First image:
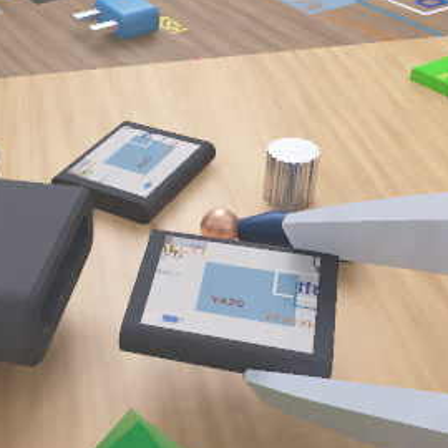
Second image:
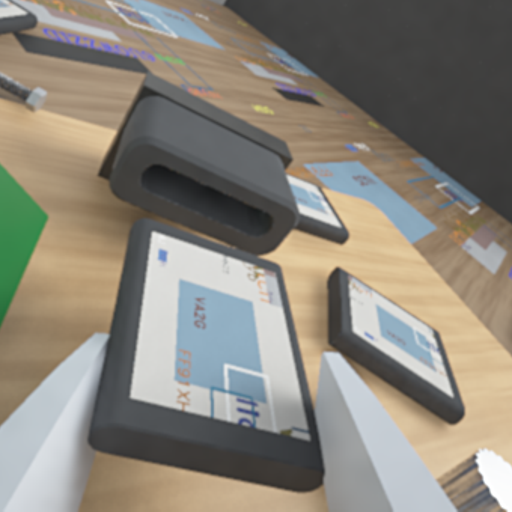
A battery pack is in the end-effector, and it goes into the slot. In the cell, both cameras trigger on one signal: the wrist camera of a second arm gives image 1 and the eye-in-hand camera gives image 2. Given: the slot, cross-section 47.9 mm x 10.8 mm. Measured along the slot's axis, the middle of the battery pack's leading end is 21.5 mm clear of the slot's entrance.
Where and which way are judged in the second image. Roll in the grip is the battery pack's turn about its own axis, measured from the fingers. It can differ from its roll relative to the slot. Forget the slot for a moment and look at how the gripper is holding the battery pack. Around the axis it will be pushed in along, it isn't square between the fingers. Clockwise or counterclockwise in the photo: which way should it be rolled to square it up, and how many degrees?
counterclockwise, 23 degrees

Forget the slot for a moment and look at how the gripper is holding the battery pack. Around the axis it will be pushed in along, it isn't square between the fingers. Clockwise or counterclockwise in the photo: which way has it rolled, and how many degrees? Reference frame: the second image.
clockwise, 23 degrees

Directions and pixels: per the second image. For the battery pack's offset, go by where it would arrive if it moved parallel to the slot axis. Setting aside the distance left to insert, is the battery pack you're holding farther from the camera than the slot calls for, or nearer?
Farther

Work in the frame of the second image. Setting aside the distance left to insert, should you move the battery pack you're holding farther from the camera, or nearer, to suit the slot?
Nearer

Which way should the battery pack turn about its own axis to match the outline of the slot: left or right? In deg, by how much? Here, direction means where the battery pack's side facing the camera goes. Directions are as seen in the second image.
right, 4°

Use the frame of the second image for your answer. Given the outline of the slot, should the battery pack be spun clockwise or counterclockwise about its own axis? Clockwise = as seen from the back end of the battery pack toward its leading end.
clockwise

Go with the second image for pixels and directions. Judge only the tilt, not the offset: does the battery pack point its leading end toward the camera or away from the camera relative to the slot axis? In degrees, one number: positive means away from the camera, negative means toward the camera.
-1

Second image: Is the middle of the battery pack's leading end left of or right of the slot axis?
left
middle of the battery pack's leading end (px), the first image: (137, 286)
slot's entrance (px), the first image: (66, 270)
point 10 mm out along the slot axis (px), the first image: (98, 274)
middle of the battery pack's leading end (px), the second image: (208, 252)
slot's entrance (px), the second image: (209, 202)
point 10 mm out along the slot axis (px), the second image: (210, 221)
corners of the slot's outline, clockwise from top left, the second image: (150, 160), (278, 218), (261, 240), (135, 186)
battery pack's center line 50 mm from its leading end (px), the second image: (214, 437)
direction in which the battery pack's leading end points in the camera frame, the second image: [-0.03, -0.50, 0.87]
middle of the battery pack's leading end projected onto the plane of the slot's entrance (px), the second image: (205, 208)
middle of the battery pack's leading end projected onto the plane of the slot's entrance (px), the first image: (67, 276)

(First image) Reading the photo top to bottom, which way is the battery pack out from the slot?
Toward the bottom

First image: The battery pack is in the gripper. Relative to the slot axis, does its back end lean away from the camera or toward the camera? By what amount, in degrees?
away, 1°

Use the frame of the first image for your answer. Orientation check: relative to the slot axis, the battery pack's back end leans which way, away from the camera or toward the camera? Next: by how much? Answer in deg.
away, 1°
